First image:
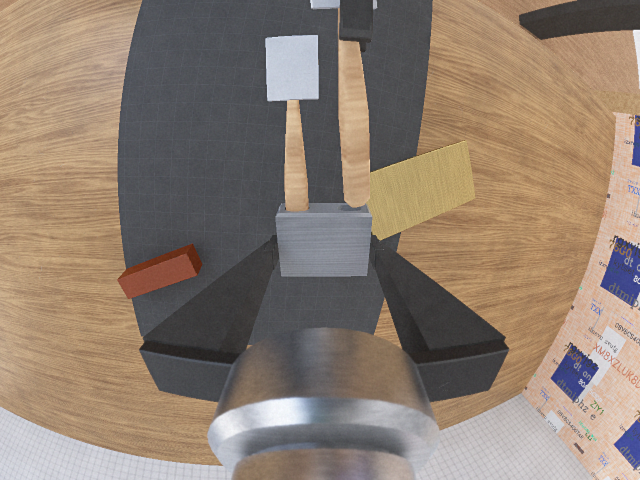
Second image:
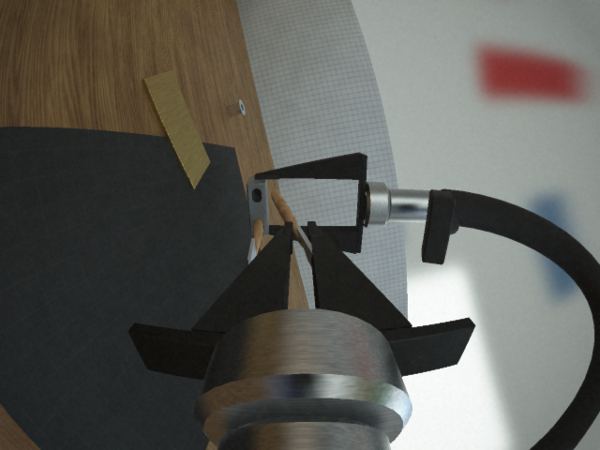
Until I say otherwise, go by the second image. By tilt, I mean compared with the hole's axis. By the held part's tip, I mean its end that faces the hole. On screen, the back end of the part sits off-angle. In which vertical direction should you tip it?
Up
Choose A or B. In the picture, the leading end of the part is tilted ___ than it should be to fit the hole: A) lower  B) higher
B
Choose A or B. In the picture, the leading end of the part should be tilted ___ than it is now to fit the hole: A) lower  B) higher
A
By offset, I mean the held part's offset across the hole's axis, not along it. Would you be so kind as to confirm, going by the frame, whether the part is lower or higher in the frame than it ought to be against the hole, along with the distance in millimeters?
Higher, 2.4 mm
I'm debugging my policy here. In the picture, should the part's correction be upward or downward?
Downward
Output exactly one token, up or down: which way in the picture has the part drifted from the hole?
up
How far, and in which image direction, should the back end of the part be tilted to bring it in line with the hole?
11° to the left
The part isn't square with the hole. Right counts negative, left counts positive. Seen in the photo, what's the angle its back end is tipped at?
-11°
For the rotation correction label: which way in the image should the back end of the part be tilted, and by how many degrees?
Left, 11°
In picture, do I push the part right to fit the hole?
No
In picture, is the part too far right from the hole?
Yes
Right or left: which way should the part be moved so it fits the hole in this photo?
left
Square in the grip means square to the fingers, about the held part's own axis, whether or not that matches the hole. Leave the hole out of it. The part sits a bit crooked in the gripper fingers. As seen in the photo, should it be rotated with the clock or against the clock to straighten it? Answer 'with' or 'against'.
with
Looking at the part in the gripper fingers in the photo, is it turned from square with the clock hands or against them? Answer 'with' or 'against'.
against
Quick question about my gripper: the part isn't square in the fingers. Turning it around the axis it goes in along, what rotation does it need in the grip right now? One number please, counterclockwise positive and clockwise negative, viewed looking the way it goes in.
-16°
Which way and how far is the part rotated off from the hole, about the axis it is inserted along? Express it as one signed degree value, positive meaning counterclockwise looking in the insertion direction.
+17°
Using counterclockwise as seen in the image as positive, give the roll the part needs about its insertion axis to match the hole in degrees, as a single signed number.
-17
